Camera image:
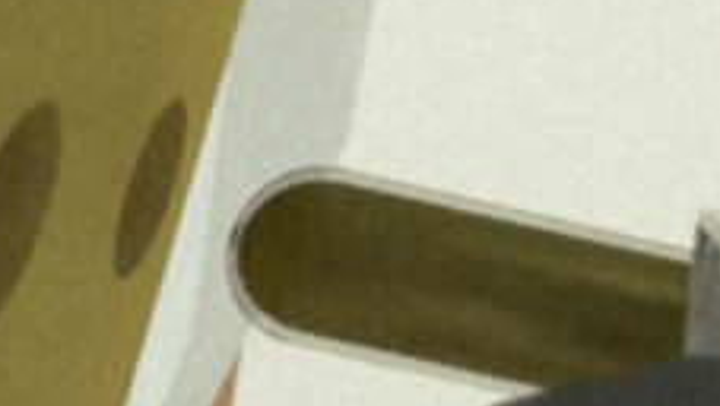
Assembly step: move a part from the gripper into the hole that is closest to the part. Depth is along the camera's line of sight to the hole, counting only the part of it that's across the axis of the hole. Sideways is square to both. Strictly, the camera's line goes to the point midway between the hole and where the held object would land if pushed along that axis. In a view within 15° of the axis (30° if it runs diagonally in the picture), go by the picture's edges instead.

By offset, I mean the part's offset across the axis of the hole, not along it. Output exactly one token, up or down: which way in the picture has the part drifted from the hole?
down

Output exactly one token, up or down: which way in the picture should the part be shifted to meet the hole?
up

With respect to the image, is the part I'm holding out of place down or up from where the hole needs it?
down

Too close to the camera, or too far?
Too close.

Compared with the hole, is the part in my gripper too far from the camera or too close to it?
It's too close to the camera.

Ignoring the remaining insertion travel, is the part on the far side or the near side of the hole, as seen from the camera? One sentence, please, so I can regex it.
It is on the near side.
